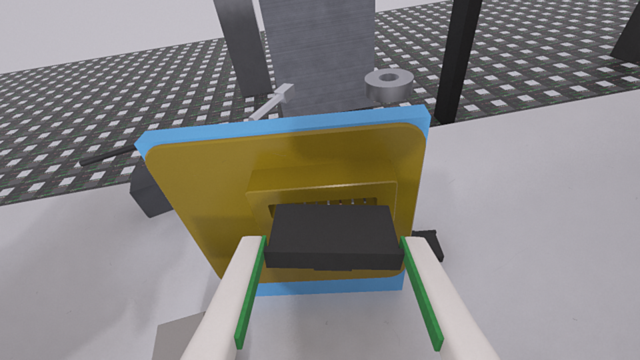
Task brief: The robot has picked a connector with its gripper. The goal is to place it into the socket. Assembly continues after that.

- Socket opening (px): (322, 208)
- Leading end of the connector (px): (332, 211)
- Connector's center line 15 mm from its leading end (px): (333, 247)
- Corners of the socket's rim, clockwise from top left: (267, 204), (377, 197), (376, 211), (272, 218)
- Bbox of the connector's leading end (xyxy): [276, 203, 389, 219]
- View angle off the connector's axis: 44°
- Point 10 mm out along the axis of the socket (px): (322, 231)
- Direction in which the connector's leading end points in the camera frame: [0.02, -0.62, 0.79]
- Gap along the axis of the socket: 3.1 mm
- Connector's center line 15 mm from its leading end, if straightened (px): (333, 249)
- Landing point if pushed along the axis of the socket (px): (332, 204)

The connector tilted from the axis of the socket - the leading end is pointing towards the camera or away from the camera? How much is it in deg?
Away, 3°

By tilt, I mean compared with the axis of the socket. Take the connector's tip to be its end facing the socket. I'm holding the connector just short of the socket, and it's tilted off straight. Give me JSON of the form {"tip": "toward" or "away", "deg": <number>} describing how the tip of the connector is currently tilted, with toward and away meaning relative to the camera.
{"tip": "away", "deg": 3}

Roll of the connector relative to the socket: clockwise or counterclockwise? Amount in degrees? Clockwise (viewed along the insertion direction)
Clockwise, 6°

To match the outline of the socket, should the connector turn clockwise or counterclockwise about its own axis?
Counterclockwise

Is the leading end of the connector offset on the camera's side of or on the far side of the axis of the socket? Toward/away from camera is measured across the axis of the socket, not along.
Camera's side

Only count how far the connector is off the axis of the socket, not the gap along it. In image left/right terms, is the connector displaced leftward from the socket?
No

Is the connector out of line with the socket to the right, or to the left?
right

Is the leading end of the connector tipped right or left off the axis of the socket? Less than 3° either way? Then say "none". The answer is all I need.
none

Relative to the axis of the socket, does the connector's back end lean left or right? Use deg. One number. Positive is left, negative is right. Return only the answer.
1

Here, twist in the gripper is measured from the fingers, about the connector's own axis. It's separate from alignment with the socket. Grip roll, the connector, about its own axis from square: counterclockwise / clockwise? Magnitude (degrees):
0°
